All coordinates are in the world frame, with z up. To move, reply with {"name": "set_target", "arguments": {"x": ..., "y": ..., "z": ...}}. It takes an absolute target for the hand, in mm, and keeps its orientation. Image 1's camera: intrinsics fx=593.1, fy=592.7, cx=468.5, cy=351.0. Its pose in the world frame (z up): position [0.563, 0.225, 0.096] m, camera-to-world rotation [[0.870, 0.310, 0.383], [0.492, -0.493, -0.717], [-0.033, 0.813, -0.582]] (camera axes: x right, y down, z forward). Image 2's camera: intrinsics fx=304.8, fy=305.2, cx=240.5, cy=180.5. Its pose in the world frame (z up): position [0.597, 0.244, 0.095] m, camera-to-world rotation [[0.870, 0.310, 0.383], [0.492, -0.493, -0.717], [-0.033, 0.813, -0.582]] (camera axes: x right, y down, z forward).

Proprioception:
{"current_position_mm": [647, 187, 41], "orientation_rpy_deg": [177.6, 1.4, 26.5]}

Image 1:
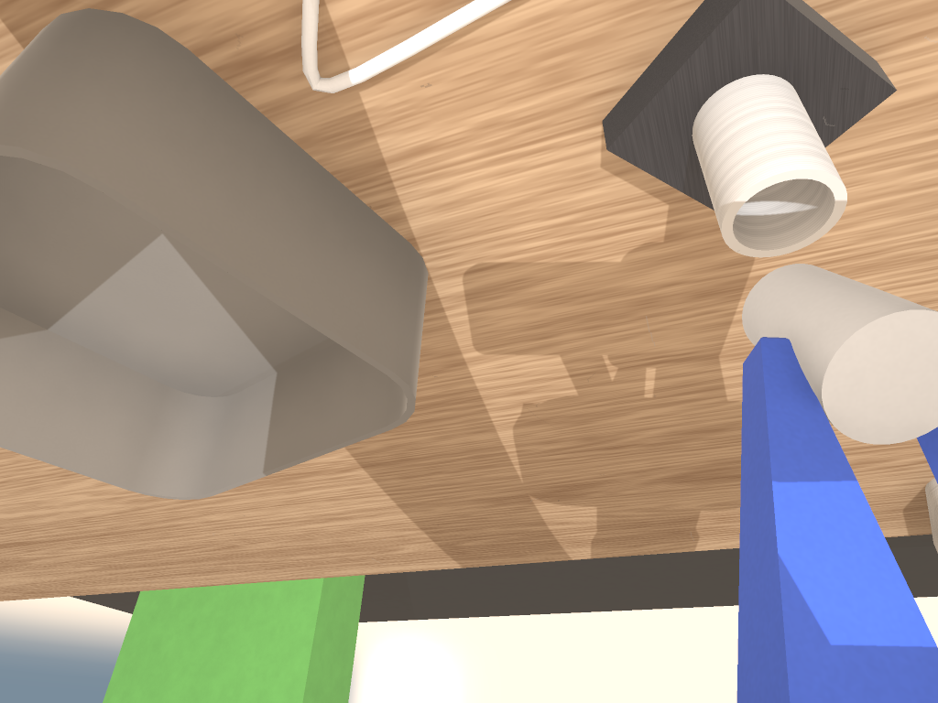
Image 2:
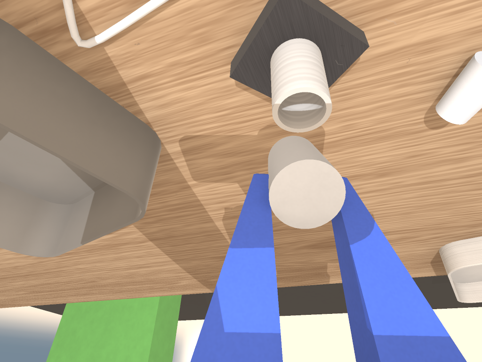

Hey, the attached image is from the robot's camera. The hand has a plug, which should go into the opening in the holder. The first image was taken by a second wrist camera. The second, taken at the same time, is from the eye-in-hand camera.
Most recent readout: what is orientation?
[177.6, 1.4, 26.5]

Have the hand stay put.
{"name": "set_target", "arguments": {"x": 647, "y": 187, "z": 41}}

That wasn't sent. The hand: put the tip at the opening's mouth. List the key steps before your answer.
Now at [647, 187, 41]
Move by [5, 3, -25]
x: 647 + 5 = 652
y: 187 + 3 = 190
z: 41 - 25 = 16
Answer: {"name": "set_target", "arguments": {"x": 652, "y": 190, "z": 16}}
